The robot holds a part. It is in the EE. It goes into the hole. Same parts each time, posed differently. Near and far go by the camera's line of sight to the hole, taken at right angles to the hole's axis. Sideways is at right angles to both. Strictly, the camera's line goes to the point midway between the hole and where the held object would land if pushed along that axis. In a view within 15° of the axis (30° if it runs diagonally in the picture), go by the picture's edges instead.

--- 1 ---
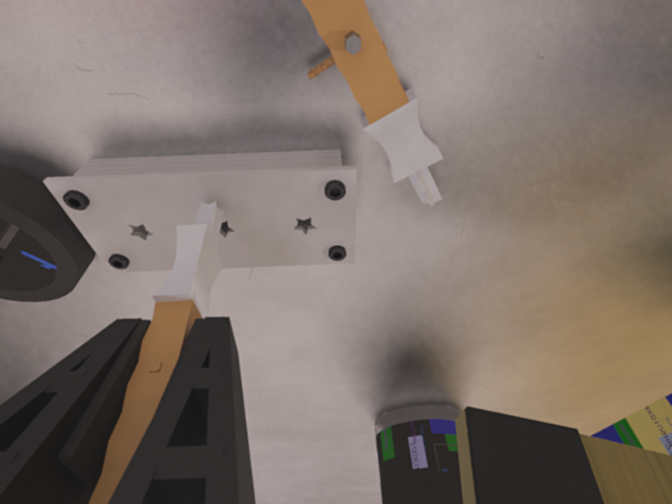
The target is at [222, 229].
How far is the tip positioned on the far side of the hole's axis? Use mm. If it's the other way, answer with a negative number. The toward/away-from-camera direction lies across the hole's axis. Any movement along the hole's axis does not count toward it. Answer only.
-7.5

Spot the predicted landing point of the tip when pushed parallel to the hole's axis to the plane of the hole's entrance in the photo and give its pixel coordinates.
[213, 204]

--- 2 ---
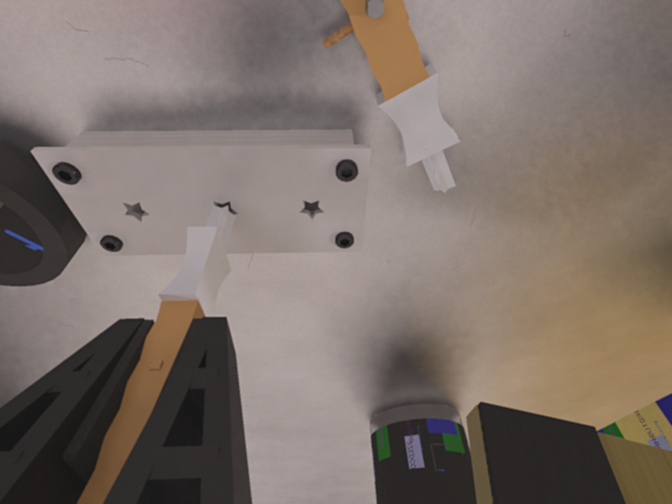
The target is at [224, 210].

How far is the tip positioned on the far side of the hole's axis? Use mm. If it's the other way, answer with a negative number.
0.0

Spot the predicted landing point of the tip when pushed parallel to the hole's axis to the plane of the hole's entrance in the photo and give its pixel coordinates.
[224, 210]

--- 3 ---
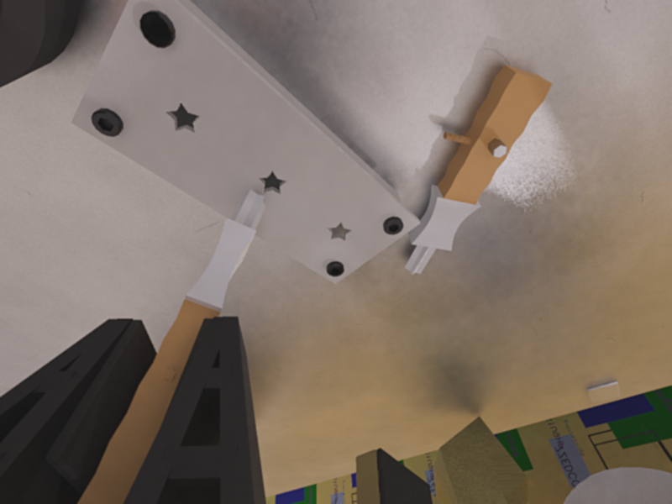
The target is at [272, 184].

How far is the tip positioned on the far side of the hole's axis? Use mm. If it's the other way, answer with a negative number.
4.5

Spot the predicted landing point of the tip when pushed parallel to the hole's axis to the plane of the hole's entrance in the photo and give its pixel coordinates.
[256, 196]

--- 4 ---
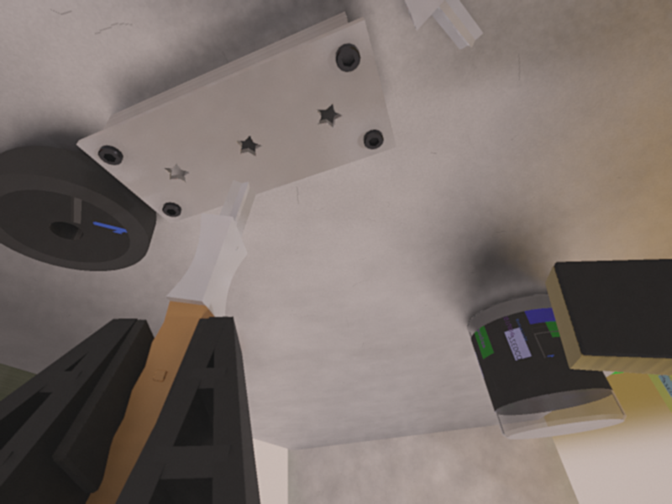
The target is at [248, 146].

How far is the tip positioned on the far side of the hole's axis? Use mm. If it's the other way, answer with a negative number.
0.0

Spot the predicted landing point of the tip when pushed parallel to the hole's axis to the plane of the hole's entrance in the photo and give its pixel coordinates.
[248, 146]

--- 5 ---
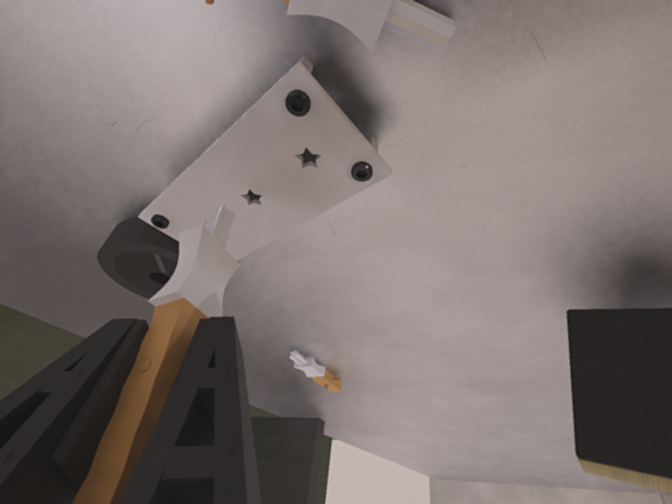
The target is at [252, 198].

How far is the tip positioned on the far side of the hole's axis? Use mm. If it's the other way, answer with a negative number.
-2.2

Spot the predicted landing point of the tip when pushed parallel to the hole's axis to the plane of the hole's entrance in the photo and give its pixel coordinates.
[235, 185]

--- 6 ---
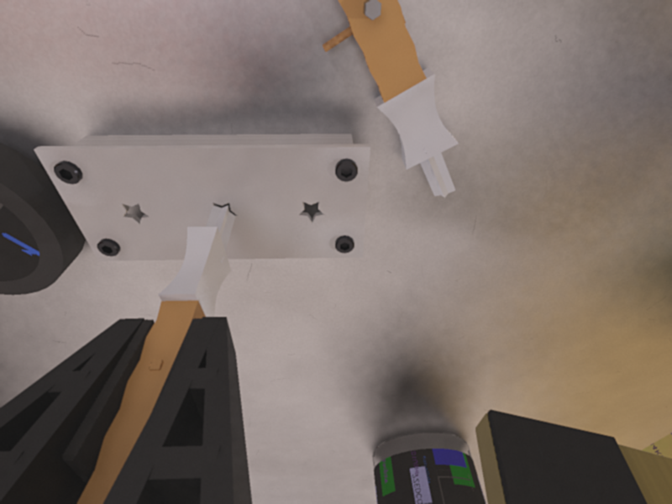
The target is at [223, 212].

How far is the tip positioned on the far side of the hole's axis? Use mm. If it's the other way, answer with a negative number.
-0.1

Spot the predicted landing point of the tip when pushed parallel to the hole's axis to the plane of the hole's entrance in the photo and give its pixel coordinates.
[223, 212]

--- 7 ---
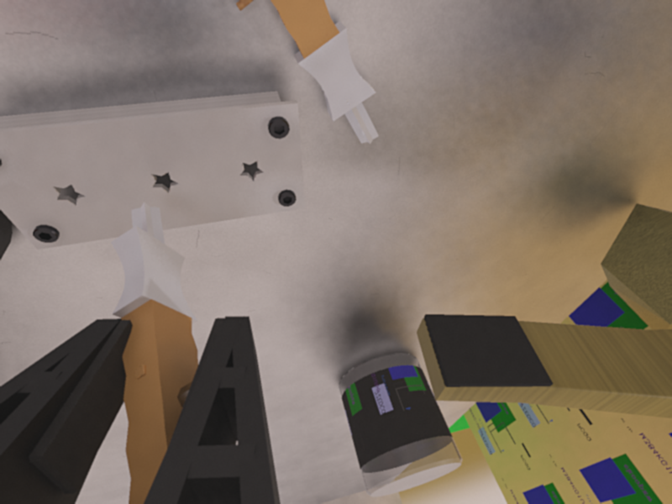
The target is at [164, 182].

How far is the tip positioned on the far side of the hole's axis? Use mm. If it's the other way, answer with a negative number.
2.6

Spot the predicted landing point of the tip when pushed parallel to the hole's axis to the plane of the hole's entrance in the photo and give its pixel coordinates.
[150, 187]

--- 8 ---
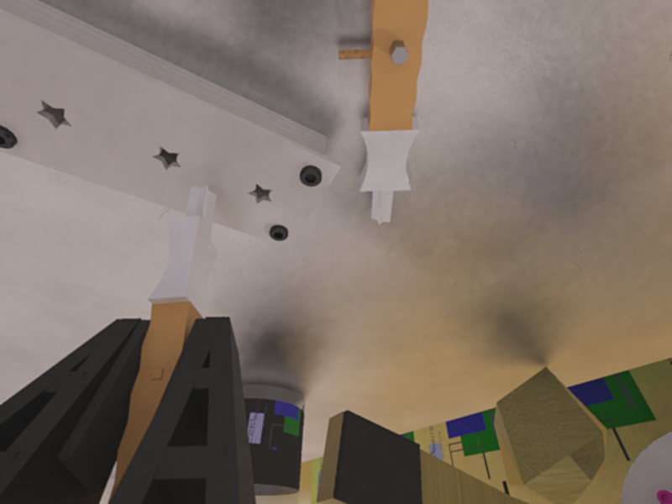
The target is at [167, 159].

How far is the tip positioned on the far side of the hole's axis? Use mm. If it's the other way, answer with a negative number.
1.0

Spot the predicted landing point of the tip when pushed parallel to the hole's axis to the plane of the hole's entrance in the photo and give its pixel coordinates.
[206, 182]
